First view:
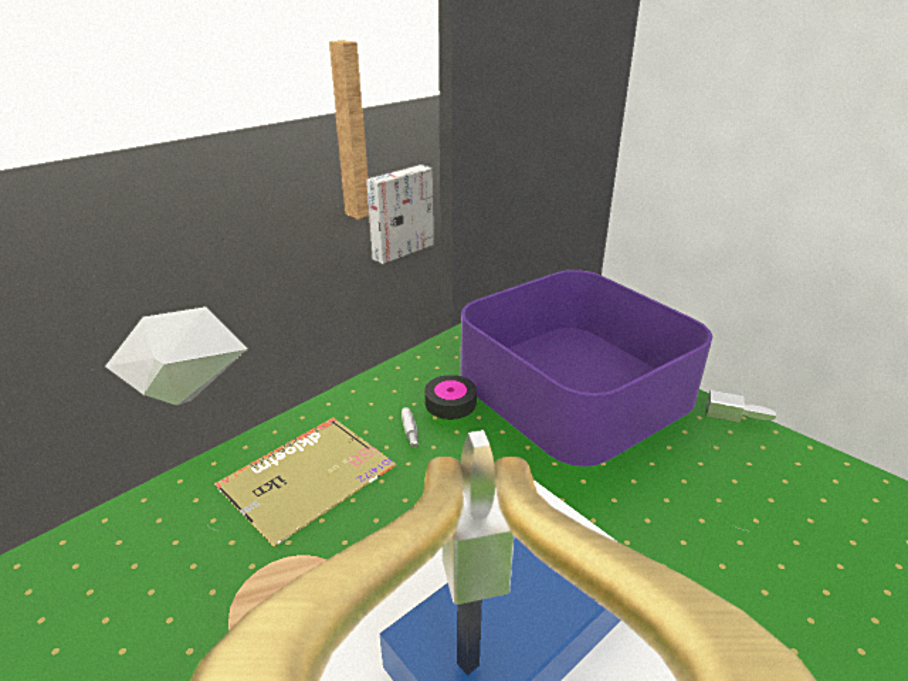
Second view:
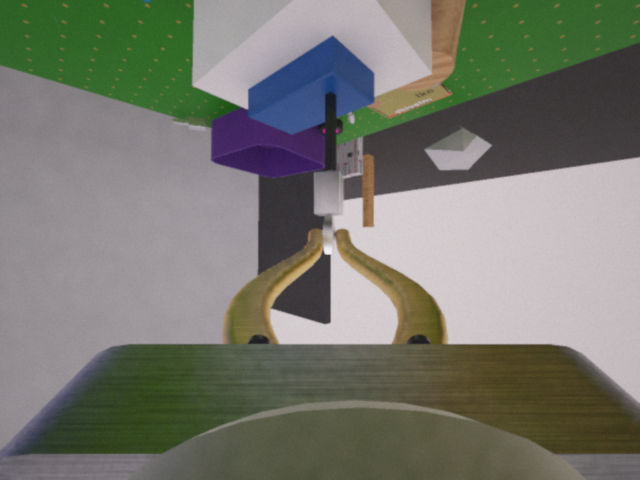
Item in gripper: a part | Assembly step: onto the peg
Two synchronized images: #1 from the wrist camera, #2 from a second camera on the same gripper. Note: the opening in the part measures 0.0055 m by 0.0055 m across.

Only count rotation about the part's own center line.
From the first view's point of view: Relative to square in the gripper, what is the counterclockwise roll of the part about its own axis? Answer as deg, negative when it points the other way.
+13.4
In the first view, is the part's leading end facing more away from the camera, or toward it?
away
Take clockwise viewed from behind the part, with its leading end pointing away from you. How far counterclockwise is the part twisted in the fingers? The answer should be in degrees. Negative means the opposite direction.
+13.4
